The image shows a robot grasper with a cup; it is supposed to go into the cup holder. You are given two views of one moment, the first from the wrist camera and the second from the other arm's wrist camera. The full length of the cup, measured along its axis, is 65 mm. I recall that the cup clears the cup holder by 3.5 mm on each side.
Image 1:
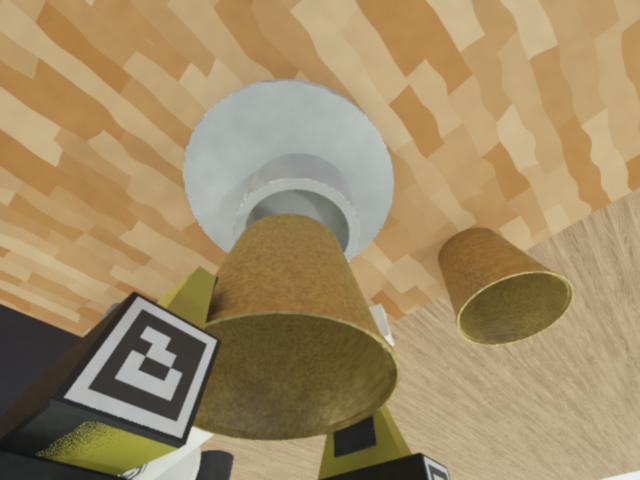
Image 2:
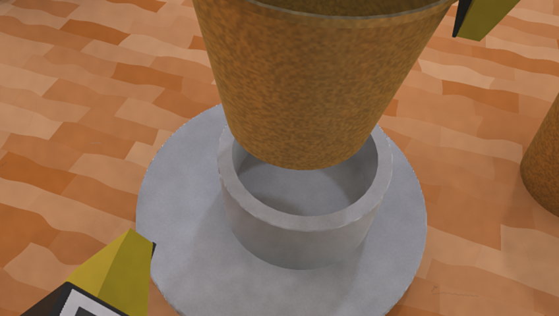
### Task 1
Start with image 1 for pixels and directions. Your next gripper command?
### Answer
Move the cup 3.6 mm right. Then slide it straight in.
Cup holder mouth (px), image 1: [297, 237]
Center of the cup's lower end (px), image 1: [288, 259]
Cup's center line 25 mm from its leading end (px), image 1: [286, 296]
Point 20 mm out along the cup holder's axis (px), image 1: [296, 259]
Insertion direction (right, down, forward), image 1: [-0.03, -0.57, 0.82]
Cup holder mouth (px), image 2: [305, 151]
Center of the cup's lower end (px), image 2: [298, 111]
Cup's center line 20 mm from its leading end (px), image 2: [304, 69]
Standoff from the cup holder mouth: 23.5 mm
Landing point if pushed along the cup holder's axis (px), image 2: [295, 149]
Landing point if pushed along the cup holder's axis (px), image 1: [291, 233]
